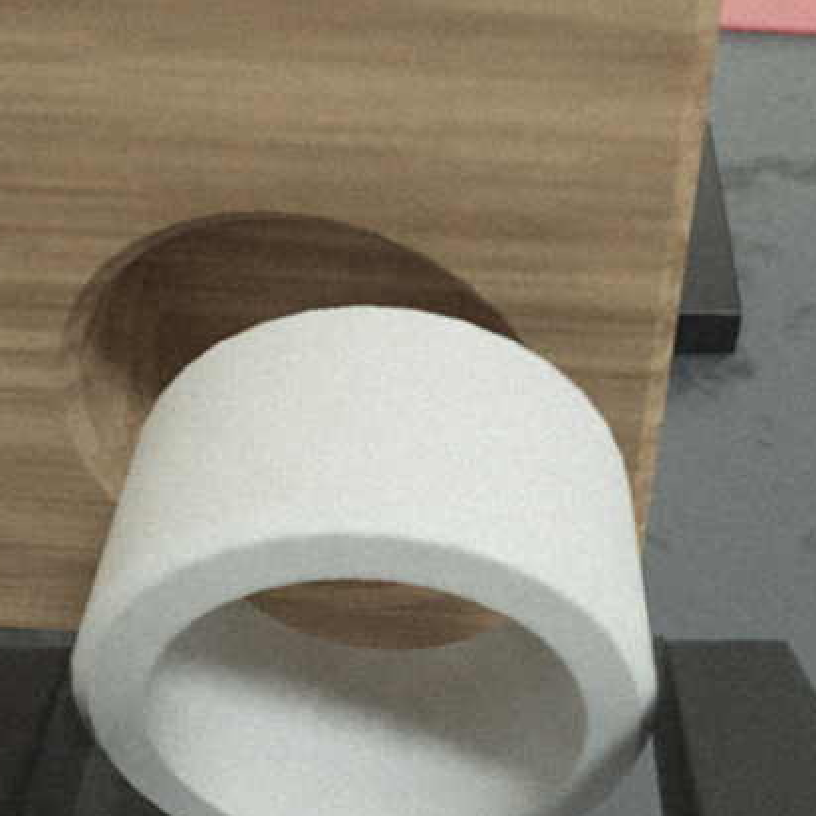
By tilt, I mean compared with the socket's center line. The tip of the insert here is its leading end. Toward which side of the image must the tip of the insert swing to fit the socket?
Right
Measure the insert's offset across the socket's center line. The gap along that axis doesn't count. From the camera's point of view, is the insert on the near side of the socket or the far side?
The near side.
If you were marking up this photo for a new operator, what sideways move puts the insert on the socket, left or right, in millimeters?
Left, 6.2 mm
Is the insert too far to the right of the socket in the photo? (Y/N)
Y
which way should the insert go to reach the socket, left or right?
left
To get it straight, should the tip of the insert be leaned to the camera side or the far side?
Lean it 5° to the camera side.
